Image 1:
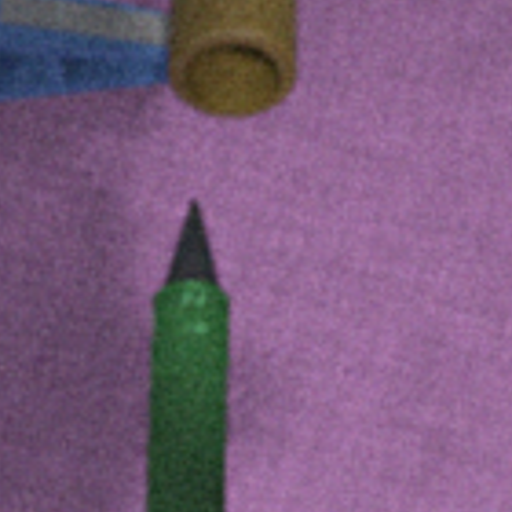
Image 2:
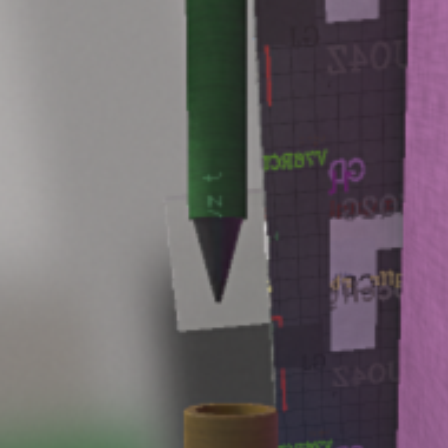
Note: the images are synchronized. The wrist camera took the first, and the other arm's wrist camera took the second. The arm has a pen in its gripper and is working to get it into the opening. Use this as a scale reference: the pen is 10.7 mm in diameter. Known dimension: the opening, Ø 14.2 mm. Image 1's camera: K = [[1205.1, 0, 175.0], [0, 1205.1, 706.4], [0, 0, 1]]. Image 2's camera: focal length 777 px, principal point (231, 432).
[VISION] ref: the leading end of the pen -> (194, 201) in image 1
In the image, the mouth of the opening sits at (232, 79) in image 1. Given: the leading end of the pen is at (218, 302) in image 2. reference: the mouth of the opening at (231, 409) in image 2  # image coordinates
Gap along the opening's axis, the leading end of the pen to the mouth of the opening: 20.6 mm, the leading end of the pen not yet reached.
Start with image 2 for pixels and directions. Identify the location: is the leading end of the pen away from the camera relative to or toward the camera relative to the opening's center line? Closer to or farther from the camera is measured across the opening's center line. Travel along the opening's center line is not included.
toward
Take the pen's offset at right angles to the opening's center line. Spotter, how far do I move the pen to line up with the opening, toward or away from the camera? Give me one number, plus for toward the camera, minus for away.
-5 mm
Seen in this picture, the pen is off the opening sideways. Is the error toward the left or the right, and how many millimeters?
Toward the left, 2 mm
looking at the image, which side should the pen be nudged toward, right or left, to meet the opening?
right
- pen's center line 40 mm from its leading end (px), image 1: (186, 477)
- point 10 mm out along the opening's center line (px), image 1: (231, 142)
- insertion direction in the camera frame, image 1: [0.03, -0.99, 0.16]
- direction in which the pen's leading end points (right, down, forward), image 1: [0.03, -0.99, 0.17]
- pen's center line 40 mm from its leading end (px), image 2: (217, 70)
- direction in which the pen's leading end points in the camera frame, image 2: [0.00, 0.98, 0.18]
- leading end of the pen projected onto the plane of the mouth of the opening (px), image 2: (218, 413)
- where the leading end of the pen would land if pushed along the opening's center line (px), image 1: (198, 67)
